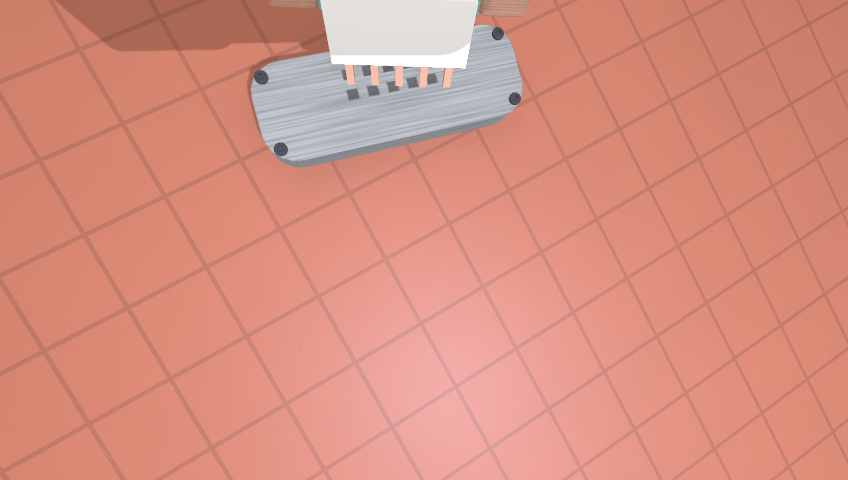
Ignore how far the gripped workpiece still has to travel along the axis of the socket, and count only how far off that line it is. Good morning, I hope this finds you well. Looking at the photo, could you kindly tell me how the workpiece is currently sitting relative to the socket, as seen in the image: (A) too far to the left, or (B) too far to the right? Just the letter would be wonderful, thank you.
B
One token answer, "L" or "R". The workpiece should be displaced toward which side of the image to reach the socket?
L
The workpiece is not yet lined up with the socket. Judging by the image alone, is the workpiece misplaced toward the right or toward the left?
Toward the right
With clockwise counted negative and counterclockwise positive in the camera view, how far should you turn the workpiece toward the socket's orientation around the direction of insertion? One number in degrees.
+17°
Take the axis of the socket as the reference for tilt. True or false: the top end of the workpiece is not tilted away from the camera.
False
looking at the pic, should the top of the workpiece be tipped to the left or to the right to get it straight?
right
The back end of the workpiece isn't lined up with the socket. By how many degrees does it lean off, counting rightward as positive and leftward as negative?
-10°
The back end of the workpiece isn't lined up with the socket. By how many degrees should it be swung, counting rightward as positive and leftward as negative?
+10°
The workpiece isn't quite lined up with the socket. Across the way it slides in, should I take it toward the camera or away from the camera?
away
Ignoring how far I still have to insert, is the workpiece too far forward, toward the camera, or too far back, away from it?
It's too far forward.
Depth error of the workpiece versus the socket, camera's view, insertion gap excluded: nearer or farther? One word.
nearer
